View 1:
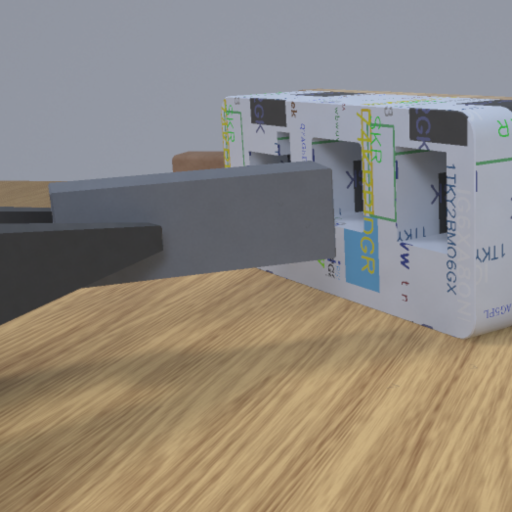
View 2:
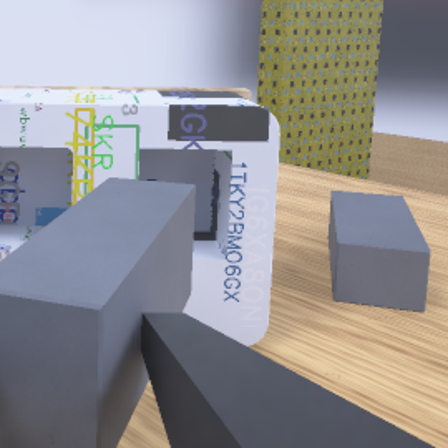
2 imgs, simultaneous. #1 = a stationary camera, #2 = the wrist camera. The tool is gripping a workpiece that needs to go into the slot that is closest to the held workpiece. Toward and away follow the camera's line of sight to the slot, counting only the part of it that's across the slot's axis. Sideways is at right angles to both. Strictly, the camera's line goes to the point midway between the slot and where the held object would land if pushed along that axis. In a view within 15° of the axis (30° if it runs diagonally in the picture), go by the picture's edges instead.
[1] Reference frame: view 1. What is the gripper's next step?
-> Tilt the workpiece's back end 3 degrees toward the bottom of the picture and 17 degrees nearer to the camera, pivoting on its leading end. Shift the workpiece 2.0 mm toward the bottom of the picture and 11.6 mm nearer to the camera. Then slide it straight in.
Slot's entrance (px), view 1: [420, 199]
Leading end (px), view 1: [324, 208]
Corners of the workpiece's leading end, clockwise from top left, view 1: [313, 162], [331, 169], [336, 255], [317, 243]
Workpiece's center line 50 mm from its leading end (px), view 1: [166, 224]
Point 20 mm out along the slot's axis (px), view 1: [371, 207]
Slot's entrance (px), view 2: [183, 204]
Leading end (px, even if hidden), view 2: [150, 234]
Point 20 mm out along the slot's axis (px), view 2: [192, 223]
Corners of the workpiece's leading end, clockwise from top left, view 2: [112, 179], [193, 186], [189, 290], [110, 279]
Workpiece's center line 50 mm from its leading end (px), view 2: [93, 306]
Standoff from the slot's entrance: 30.0 mm
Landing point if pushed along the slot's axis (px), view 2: [142, 204]
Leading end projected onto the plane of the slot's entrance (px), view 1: [398, 196]
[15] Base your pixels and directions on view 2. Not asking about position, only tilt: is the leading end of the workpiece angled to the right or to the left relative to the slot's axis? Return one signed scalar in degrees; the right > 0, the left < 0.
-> 16
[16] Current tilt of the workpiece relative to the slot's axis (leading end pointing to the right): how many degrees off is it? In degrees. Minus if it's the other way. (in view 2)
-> 16
